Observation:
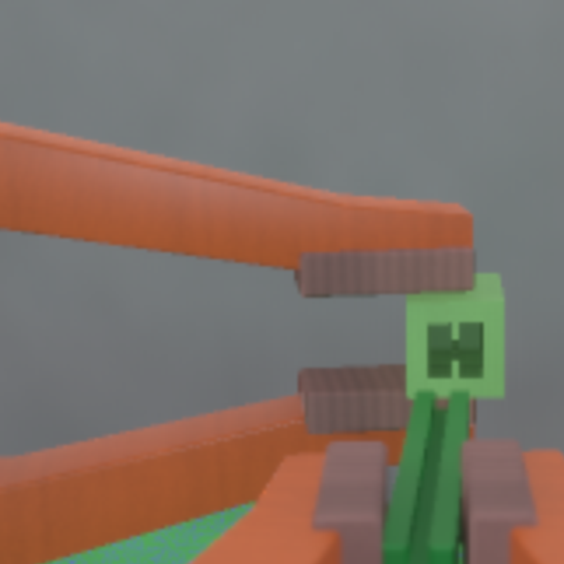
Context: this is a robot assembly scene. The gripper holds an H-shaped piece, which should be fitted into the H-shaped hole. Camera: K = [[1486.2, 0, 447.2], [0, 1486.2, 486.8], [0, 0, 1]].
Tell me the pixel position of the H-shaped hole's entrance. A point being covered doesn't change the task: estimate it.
[455, 350]

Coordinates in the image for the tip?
[443, 414]

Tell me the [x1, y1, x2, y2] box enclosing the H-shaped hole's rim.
[427, 322, 483, 378]

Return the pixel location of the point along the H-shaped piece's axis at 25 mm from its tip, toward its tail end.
[435, 469]

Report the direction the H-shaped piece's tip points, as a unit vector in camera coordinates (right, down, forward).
[0.04, -0.31, 0.95]

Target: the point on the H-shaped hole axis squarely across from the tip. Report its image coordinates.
[456, 379]

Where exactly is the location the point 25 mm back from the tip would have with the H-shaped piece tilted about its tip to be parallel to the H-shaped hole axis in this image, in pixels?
[442, 468]

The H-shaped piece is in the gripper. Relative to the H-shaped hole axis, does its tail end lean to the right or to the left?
Left

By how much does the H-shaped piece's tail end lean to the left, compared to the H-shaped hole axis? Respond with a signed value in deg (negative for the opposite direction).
2

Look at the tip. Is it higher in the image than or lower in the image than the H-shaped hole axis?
Lower

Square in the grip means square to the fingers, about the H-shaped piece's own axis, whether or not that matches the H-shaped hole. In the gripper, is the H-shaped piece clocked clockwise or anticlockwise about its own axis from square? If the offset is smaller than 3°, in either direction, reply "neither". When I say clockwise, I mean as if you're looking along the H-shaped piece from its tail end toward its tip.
neither
